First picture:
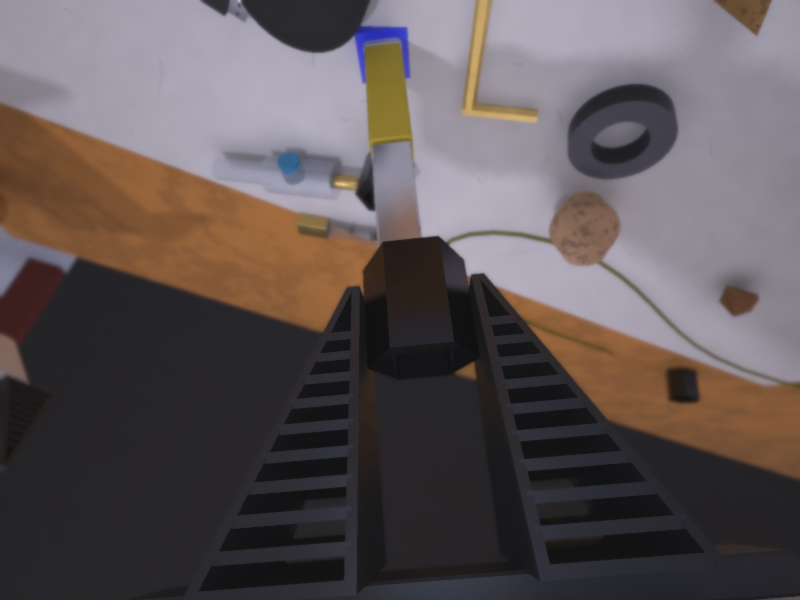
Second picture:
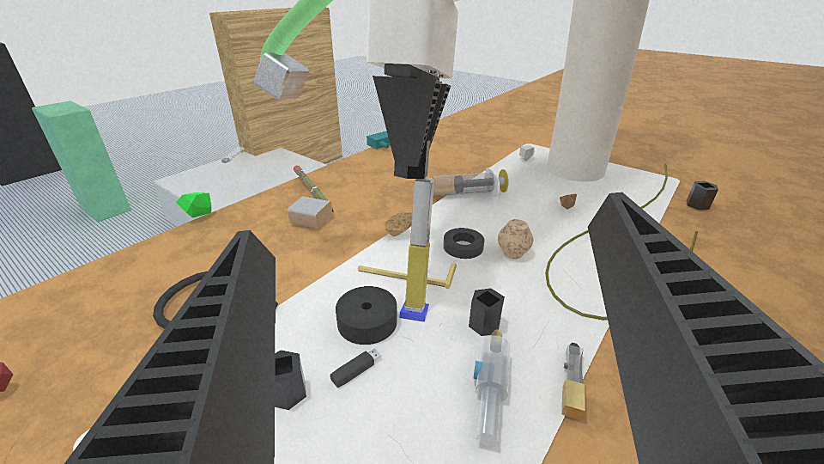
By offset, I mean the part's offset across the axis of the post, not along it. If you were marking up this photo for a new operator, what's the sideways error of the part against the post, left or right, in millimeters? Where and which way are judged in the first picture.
Right, 3.0 mm
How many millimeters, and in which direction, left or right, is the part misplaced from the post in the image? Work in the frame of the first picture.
3.0 mm, right
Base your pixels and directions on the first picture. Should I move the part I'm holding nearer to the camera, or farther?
I should move it farther.
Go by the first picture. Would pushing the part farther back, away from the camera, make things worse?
No
